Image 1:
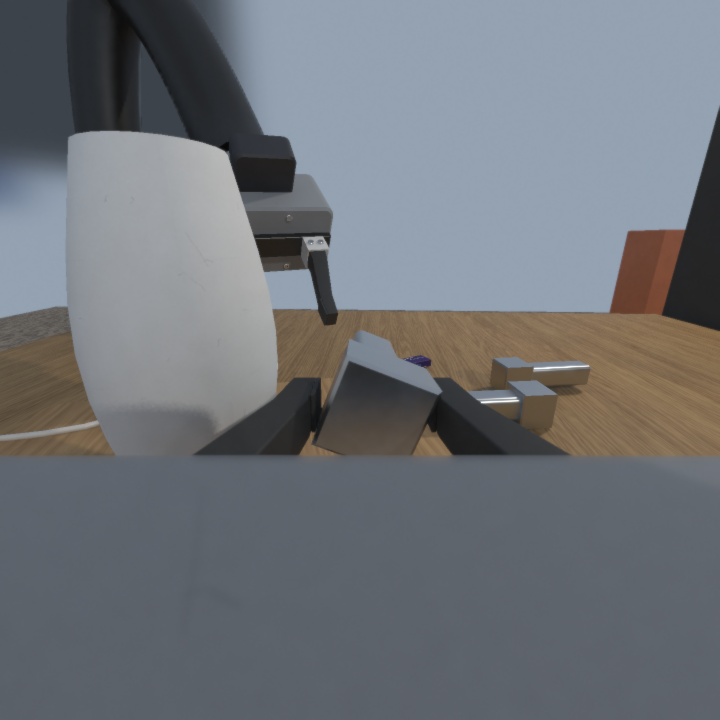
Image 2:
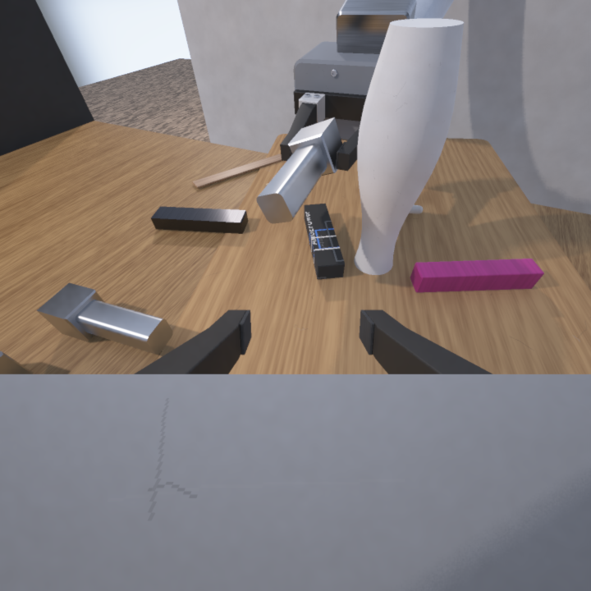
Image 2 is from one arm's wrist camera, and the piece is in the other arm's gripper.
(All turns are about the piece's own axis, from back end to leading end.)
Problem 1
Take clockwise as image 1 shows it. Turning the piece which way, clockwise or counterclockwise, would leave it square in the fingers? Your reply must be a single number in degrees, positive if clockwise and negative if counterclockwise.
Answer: -22

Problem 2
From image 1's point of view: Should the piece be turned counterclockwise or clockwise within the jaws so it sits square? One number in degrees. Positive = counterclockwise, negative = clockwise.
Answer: 22

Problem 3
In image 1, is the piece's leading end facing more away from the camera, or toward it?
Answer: away
